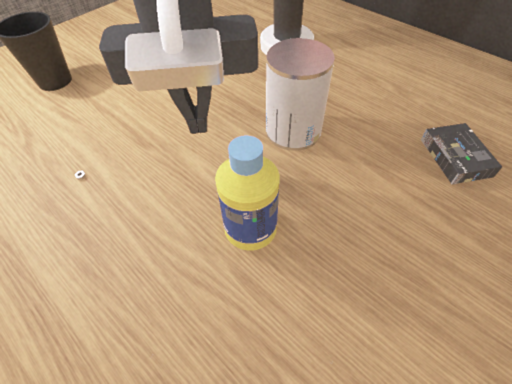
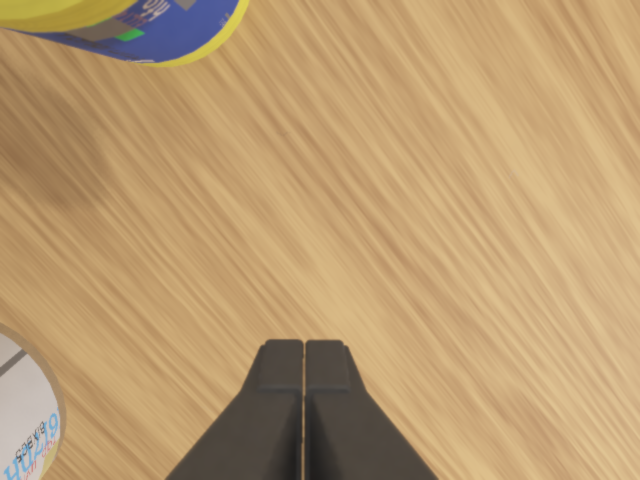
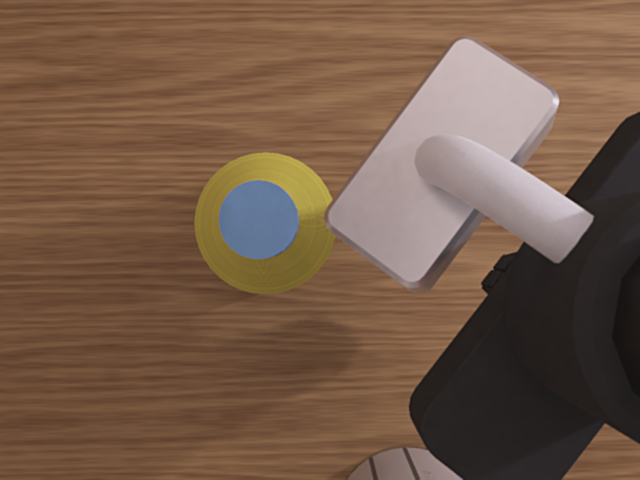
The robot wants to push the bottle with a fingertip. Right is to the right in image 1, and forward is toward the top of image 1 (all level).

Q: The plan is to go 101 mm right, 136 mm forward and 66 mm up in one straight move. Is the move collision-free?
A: Yes.
